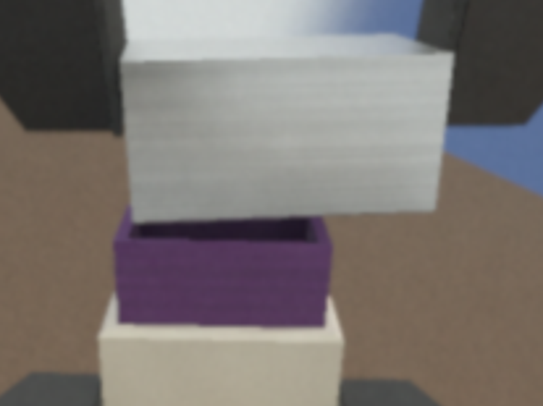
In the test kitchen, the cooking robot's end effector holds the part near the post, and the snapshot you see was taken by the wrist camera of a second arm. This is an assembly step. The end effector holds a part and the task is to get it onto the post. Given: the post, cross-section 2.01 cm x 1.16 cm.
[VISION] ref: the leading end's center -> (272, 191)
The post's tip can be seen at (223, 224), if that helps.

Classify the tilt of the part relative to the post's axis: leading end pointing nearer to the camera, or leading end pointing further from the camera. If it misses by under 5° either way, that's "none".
none
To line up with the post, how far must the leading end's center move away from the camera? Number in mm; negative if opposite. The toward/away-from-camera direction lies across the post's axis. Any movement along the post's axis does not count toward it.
-0.8
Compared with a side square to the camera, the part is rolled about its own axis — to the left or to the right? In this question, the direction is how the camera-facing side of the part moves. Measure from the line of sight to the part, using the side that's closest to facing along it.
Right
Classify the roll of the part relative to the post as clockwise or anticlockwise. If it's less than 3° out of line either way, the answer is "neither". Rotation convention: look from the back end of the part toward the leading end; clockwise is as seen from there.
Anticlockwise
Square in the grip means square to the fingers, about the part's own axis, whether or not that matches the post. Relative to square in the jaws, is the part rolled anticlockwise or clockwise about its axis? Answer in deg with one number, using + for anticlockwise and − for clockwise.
4.4
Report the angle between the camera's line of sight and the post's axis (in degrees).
72.5
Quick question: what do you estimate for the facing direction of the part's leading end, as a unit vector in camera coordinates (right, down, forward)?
[0.01, 0.87, 0.48]
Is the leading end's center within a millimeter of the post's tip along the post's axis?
No
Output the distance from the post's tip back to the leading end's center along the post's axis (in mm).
3.2
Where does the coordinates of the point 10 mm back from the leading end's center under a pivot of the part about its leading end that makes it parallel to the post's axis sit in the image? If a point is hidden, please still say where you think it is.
(278, 81)
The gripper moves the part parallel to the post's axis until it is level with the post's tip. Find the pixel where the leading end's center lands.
(271, 223)
